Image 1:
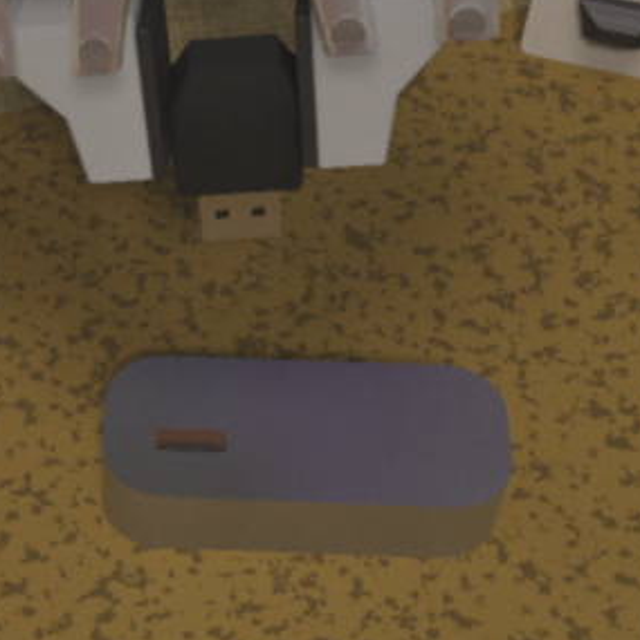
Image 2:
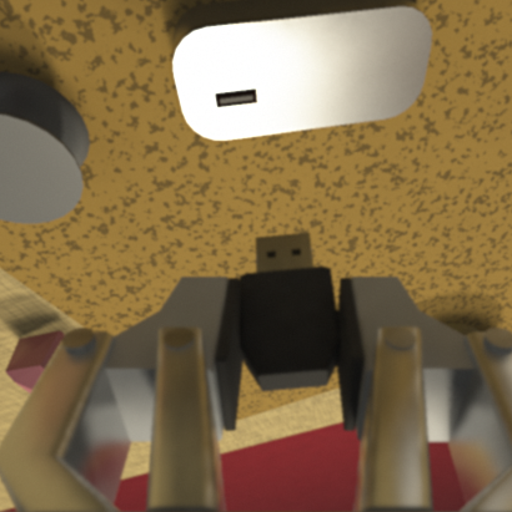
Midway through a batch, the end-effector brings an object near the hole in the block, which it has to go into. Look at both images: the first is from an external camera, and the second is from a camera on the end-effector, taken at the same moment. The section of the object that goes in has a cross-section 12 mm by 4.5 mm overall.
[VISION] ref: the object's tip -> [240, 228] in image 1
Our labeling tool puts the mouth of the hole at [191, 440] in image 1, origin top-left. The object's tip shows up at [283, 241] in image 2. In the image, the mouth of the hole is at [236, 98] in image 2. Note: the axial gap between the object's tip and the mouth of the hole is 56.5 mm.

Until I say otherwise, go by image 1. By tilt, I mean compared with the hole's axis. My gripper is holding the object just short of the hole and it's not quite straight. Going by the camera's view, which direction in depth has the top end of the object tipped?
Toward the camera

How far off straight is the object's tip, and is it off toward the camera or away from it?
2°, away from the camera

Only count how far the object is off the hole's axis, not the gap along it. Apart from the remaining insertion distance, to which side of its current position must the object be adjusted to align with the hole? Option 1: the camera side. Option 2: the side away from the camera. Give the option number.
2

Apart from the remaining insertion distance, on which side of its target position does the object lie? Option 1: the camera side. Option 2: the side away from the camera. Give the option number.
1

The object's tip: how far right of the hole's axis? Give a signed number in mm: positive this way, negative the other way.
+4.9

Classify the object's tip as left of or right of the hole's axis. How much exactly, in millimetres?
4.9 mm right

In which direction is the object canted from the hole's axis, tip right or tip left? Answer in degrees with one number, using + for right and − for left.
+6

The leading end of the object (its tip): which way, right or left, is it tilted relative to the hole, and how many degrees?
Right, 6°
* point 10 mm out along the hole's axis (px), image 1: [193, 404]
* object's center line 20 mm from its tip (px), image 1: [236, 131]
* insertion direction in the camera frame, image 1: [0.02, 0.54, 0.84]
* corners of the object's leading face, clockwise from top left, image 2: [255, 236], [309, 231], [310, 245], [257, 250]
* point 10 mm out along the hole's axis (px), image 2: [239, 116]
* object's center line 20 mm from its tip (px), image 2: [288, 314]
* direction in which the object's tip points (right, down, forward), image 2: [-0.06, -0.81, 0.59]
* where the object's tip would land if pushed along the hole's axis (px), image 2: [253, 106]
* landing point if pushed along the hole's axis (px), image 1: [217, 455]

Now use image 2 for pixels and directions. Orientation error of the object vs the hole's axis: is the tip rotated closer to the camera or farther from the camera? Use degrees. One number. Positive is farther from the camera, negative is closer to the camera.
-1

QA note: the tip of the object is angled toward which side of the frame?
Right

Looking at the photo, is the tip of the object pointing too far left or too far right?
It's pointing too far right.
